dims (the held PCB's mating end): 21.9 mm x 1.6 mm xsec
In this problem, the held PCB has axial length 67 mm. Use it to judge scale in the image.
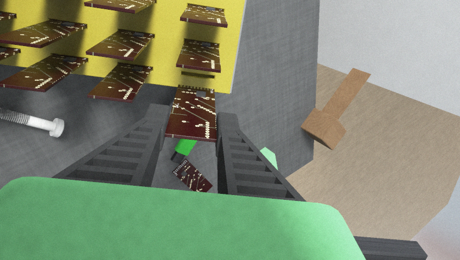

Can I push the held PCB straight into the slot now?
Yes. It's lined up and straight, so guide it straight in.
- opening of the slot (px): [197, 75]
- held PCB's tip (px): [196, 87]
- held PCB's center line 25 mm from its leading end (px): [194, 102]
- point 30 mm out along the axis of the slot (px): [196, 89]
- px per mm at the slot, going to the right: 1.5
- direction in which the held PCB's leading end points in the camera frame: [-0.06, -0.43, 0.90]
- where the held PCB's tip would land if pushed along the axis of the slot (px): [197, 75]
